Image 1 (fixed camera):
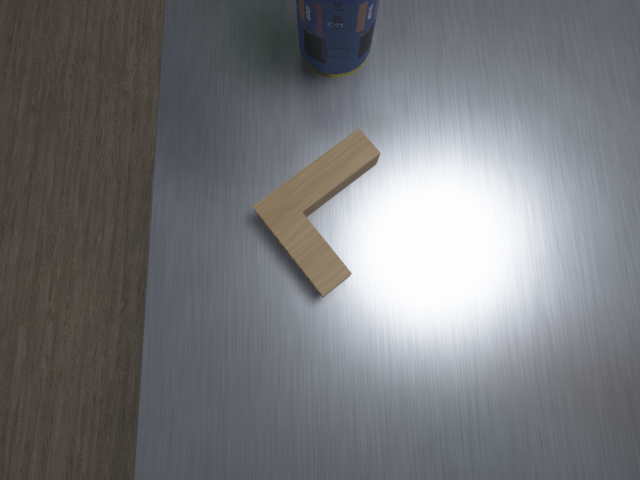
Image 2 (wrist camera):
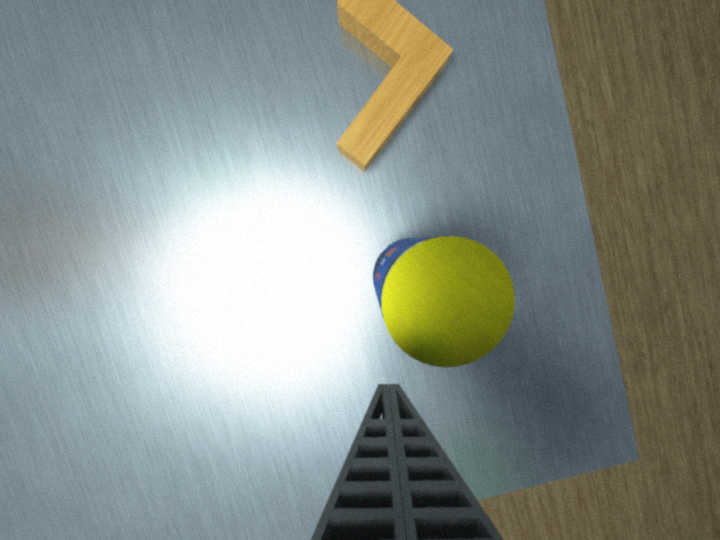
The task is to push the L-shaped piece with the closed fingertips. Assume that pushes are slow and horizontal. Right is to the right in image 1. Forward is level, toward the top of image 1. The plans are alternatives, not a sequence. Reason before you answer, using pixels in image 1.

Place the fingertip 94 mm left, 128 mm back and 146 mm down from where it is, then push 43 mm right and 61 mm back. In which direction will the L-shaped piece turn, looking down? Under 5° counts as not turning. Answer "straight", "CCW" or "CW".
Center of mass: [315, 209]
Path: [269, 146] to [321, 217]
Looking along the push, its line passes 1 mm right of the center of mass.
That leaves almost no lever to turn it.
Answer: straight

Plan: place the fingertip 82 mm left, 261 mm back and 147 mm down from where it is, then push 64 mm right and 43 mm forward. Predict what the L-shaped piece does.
Center of mass: [315, 209]
Path: [281, 308] to [364, 253]
Looking along the push, its line passes 52 mm right of the center of mass.
Pushing on the right turns it counterclockwise.
Answer: It slides, and turns counterclockwise by about 40° (seen from above).

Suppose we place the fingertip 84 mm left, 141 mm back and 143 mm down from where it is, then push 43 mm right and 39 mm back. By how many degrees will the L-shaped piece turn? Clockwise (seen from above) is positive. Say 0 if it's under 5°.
Center of mass: [315, 209]
Path: [282, 159] to [335, 204]
Looking along the push, its line passes 12 mm left of the center of mass.
Pushing on the left turns it clockwise.
Answer: 22

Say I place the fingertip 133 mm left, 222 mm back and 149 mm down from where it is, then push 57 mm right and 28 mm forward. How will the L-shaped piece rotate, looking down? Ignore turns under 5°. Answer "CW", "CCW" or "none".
Center of mass: [315, 209]
Path: [218, 258] to [290, 223]
Looking along the push, its line passes 1 mm right of the center of mass.
That leaves almost no lever to turn it.
Answer: none

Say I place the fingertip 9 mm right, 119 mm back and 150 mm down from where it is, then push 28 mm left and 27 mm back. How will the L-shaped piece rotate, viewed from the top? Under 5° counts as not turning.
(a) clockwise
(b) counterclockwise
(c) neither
Center of mass: [315, 209]
Path: [392, 139] to [359, 169]
The line of the push goes through the center of mass.
That leaves almost no lever to turn it.
Answer: c
